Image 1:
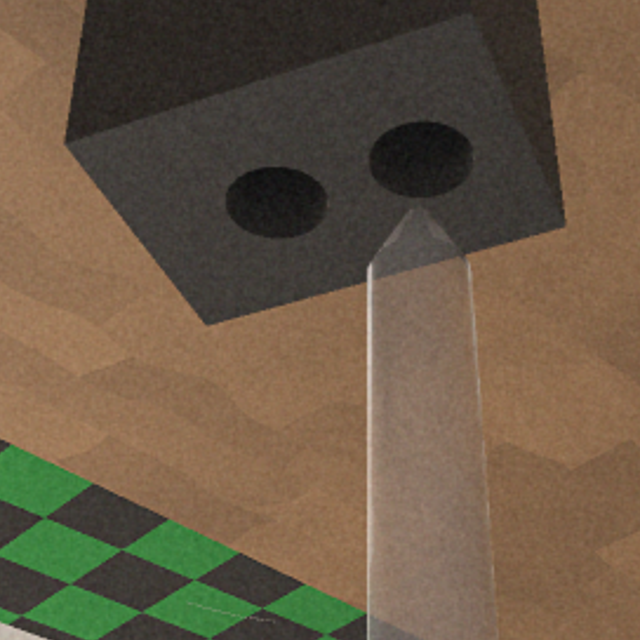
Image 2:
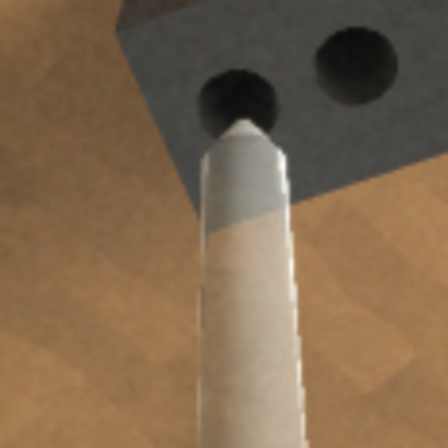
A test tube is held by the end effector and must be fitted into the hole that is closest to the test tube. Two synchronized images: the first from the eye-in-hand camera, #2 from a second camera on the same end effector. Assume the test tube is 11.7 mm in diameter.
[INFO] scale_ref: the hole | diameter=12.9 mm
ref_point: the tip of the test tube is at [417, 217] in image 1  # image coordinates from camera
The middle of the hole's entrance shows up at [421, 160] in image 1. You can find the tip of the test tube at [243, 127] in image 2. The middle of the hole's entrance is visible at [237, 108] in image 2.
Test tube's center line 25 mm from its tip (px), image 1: [422, 366]
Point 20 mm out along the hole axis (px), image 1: [427, 286]
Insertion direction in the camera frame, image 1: [-0.02, -0.79, 0.61]
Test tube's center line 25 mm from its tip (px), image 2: [245, 230]
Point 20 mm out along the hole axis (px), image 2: [237, 166]
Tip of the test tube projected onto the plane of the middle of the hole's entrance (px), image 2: [242, 103]
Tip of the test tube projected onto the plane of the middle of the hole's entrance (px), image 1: [414, 165]

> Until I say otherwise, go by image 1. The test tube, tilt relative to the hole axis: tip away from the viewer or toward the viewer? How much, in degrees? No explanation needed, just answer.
8° away

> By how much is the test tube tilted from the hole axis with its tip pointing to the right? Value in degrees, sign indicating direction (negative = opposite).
0

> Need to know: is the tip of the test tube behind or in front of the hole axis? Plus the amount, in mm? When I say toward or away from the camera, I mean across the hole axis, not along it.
0.8 mm behind

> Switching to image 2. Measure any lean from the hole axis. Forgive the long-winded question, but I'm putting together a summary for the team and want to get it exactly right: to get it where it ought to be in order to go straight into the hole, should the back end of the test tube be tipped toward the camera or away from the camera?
Toward

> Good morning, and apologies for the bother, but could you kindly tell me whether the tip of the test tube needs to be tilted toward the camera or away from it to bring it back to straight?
Away
